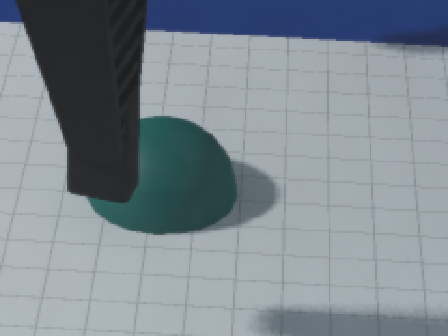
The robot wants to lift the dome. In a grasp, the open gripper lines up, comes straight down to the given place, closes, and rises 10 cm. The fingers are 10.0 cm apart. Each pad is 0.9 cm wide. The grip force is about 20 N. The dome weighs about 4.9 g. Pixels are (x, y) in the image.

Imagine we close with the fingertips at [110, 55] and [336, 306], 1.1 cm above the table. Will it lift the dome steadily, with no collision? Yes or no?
No
